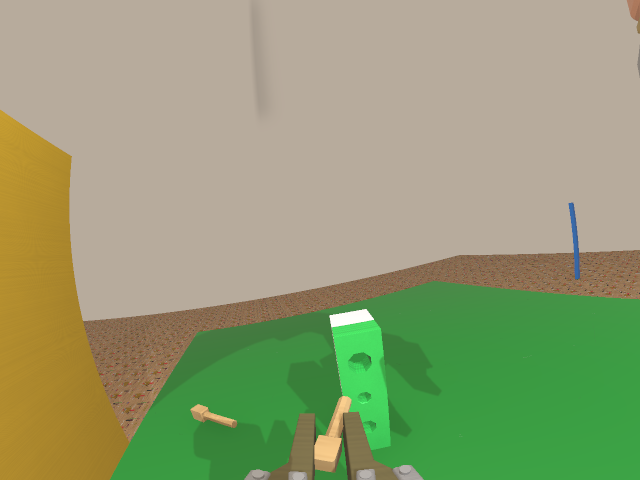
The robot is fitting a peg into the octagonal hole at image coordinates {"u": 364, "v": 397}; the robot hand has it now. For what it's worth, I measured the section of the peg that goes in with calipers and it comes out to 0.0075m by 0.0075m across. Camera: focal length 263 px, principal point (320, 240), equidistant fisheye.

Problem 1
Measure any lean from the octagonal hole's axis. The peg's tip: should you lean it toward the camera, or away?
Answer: away
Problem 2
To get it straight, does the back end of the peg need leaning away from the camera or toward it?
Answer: Toward the camera
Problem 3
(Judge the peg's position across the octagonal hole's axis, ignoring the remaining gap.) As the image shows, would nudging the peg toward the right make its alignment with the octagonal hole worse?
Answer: No
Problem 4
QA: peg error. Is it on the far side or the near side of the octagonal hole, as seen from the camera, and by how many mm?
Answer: Near side, 3.2 mm
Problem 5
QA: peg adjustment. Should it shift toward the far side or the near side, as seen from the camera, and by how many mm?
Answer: Far side, 3.2 mm
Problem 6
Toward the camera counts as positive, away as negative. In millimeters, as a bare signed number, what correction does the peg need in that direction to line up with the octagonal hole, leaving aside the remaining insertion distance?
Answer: -3.2
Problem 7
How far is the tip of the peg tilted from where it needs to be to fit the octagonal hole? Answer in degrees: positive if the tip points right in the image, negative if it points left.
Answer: +18°
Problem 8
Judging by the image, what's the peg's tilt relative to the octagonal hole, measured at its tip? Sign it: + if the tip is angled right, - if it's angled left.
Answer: 18°
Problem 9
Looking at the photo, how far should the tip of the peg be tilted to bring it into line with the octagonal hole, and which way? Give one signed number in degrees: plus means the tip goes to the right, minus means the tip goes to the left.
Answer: -18°
